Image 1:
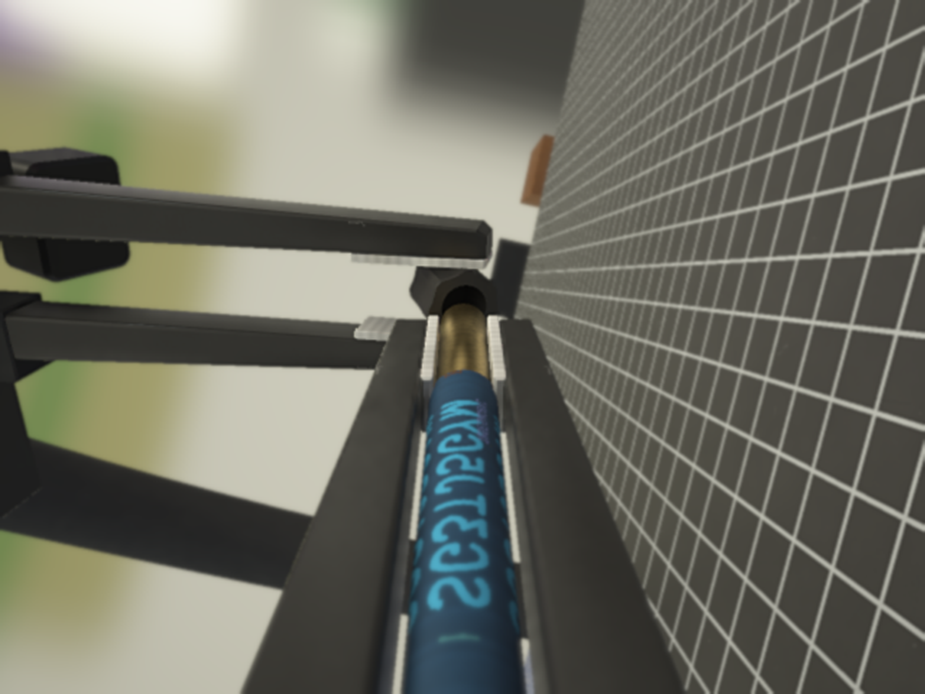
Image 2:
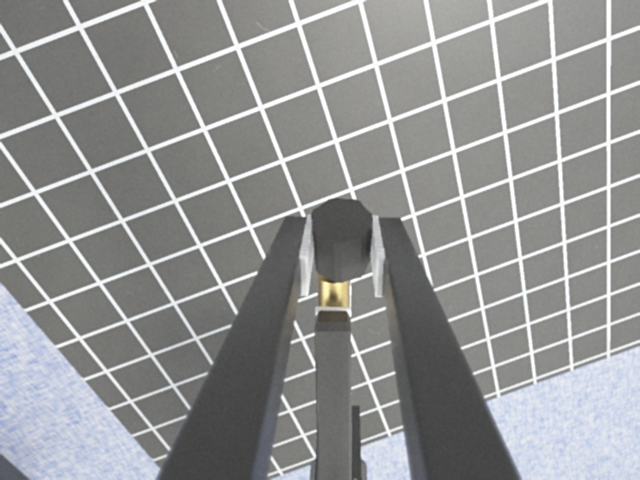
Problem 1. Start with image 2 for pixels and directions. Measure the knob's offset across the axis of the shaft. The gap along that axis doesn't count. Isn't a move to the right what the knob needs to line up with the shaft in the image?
No
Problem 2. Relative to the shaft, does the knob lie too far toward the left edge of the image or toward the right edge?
It lies too far toward the right edge.
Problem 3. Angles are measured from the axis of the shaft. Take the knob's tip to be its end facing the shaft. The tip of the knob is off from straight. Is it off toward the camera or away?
away
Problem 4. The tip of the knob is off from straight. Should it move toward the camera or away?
toward
